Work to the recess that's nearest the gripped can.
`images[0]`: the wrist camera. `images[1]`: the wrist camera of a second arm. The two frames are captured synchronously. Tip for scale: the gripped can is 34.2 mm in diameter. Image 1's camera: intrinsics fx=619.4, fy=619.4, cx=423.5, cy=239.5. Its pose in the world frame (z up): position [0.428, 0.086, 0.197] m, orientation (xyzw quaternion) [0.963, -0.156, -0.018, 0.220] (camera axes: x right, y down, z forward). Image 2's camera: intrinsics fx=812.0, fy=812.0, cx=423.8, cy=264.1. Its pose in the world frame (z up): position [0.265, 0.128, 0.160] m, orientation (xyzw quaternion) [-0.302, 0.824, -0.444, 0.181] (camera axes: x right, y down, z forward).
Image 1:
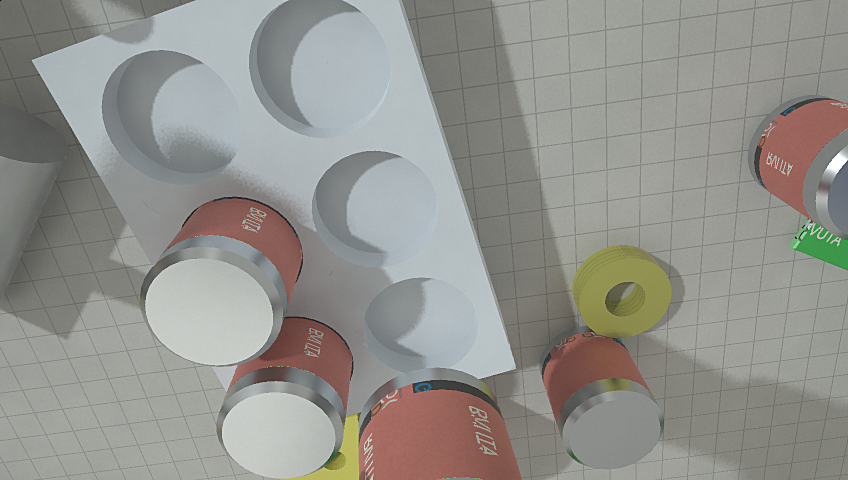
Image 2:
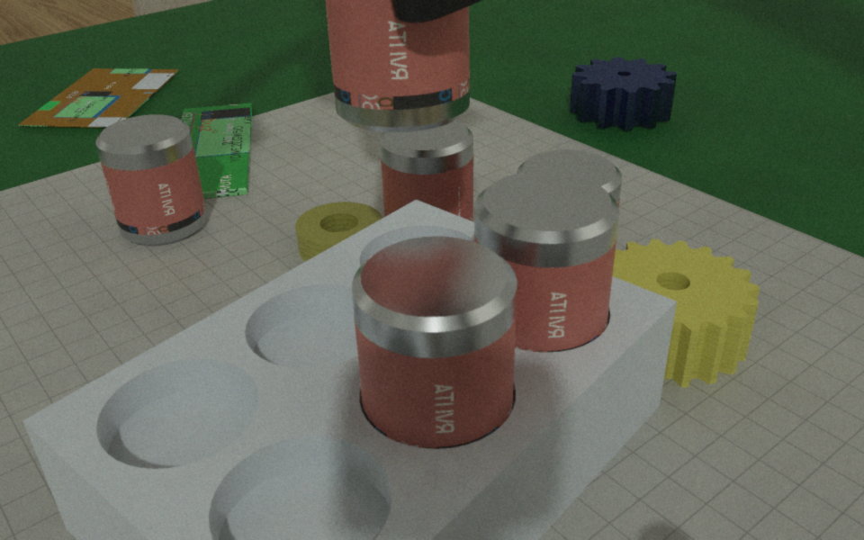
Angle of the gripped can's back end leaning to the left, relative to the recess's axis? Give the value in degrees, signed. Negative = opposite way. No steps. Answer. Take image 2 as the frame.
0
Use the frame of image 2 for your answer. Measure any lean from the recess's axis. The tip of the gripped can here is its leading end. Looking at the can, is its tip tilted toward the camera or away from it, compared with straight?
toward
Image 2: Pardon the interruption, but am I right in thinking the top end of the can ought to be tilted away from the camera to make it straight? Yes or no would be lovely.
No
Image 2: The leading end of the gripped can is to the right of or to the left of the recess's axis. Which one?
Left
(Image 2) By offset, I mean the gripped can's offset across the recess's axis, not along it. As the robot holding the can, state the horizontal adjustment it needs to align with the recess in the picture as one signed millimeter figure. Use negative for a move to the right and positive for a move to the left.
-3.2 mm
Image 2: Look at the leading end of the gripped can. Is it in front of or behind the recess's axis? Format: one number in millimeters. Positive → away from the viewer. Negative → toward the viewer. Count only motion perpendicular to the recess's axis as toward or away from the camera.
-1.0
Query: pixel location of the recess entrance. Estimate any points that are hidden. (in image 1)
[420, 328]
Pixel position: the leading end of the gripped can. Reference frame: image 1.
[429, 418]
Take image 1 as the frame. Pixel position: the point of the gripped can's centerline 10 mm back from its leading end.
[434, 449]
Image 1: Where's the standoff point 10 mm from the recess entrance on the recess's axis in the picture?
[421, 346]
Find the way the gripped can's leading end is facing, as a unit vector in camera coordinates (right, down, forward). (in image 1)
[-0.11, -0.46, 0.88]
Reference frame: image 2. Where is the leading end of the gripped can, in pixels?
[403, 113]
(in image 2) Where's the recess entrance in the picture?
[421, 256]
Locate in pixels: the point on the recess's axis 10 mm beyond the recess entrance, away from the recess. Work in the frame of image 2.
[420, 226]
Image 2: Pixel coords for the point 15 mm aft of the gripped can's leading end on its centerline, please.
[400, 54]
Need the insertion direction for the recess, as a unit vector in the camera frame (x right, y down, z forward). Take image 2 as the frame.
[0.03, 0.84, 0.54]
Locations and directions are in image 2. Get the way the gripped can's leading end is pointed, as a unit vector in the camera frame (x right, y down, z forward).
[0.04, 0.88, 0.47]
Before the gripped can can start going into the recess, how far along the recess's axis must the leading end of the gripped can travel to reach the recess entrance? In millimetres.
44.3 mm
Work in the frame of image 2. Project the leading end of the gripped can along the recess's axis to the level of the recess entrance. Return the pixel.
[410, 258]
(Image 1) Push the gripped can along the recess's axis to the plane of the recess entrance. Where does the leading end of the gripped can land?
[423, 318]
